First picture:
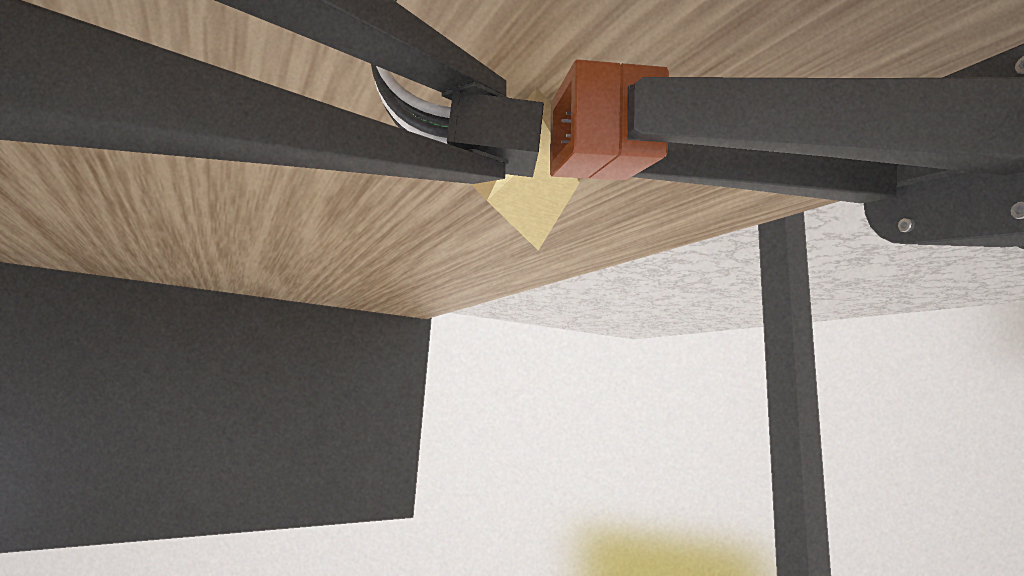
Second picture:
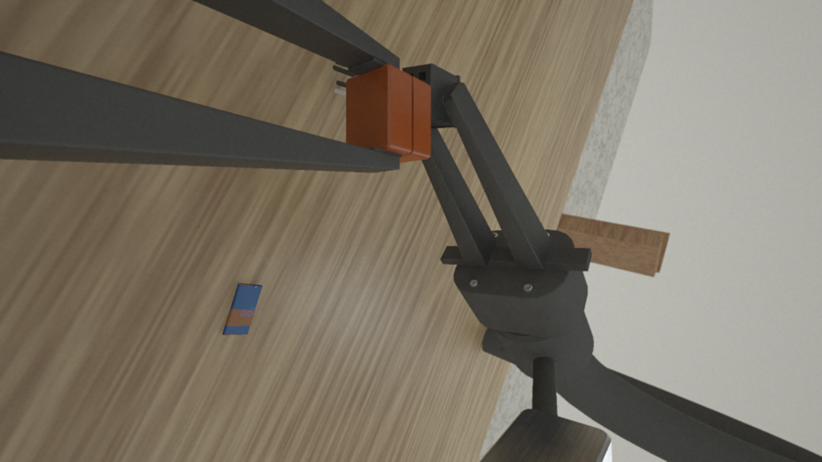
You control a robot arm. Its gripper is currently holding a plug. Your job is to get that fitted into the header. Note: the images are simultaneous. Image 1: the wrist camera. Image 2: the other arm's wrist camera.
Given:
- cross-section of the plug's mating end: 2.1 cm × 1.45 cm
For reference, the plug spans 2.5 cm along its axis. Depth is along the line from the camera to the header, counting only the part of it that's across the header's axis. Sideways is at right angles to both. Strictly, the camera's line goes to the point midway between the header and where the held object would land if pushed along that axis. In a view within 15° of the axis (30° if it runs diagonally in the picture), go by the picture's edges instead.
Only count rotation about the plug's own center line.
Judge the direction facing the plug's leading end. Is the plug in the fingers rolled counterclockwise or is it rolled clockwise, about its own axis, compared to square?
Clockwise
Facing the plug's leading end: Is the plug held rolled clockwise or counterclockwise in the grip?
Clockwise
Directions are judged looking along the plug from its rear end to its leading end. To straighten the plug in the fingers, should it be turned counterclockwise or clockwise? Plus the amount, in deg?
Clockwise, 6.3 deg
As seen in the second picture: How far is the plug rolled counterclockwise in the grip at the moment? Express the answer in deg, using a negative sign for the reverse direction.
-6.3
